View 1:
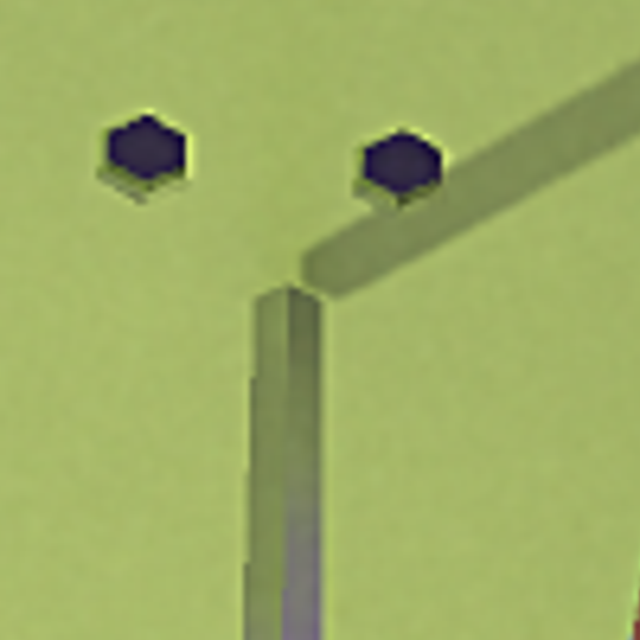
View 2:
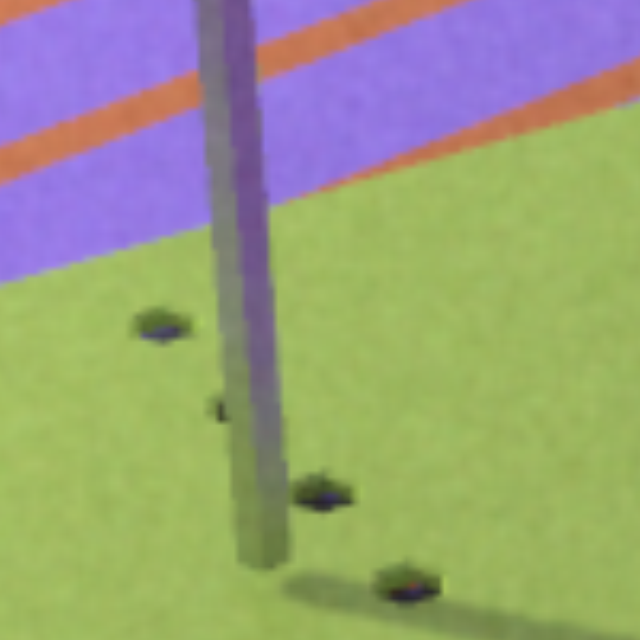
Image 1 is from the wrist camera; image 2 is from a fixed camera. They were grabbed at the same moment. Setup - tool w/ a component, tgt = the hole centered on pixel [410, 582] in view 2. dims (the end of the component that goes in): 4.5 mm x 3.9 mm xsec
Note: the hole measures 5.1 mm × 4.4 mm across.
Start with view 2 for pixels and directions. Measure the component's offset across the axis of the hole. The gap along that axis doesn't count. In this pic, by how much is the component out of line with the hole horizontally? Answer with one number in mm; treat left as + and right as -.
+10.2 mm
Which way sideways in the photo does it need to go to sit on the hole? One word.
right
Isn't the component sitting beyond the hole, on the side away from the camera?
Yes
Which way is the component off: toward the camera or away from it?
Away from the camera, 2.0 mm.
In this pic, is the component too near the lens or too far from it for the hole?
Too far
